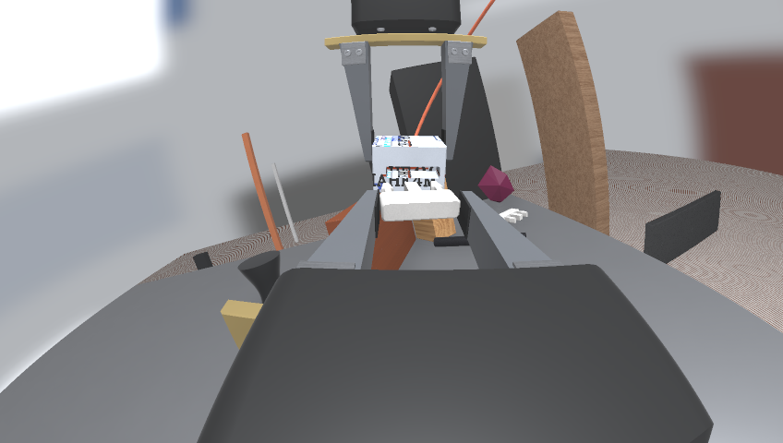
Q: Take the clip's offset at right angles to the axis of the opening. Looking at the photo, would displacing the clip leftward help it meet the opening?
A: No
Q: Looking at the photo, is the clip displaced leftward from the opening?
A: Yes
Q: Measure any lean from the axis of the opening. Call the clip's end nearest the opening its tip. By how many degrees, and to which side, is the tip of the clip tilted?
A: 8° to the left
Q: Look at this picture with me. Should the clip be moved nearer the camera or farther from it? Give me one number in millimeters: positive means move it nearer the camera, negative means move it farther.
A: +2.1 mm
